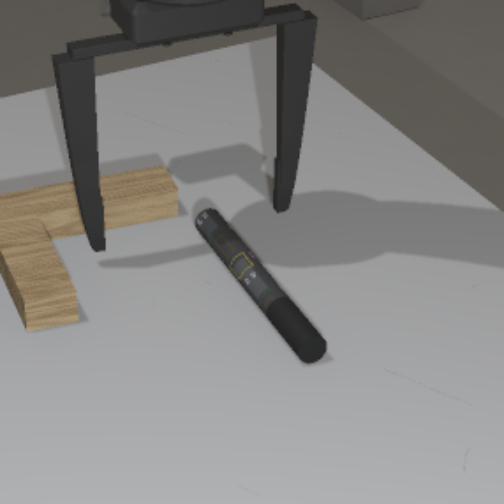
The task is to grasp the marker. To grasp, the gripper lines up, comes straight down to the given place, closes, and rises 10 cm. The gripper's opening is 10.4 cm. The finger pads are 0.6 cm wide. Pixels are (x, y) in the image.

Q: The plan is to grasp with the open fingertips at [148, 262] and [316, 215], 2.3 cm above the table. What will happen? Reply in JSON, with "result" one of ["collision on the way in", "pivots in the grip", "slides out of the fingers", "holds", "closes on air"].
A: {"result": "closes on air"}
